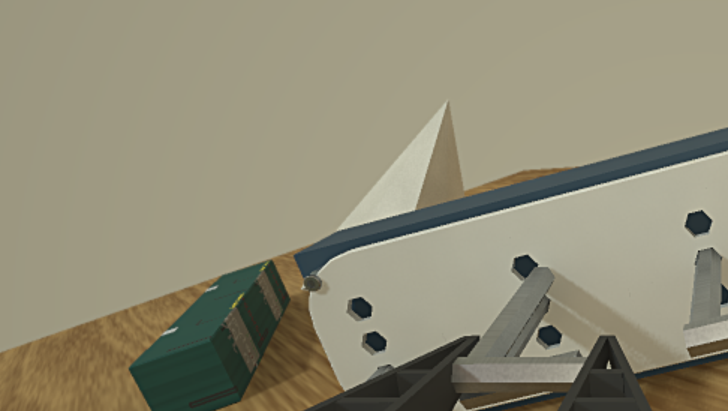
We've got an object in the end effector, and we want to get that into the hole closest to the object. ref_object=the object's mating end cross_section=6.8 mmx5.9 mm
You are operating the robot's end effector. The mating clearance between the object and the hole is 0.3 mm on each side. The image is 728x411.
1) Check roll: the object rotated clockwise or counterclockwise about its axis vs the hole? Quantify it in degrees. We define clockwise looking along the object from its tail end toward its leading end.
Clockwise, 14°
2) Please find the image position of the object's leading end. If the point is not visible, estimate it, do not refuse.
[542, 277]
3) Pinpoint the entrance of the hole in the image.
[524, 267]
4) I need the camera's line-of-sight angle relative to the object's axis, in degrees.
21°
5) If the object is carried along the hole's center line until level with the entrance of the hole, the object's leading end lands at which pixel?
[542, 276]
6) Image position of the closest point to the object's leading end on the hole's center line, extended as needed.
[524, 268]
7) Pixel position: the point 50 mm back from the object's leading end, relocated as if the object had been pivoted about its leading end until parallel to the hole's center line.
[491, 349]
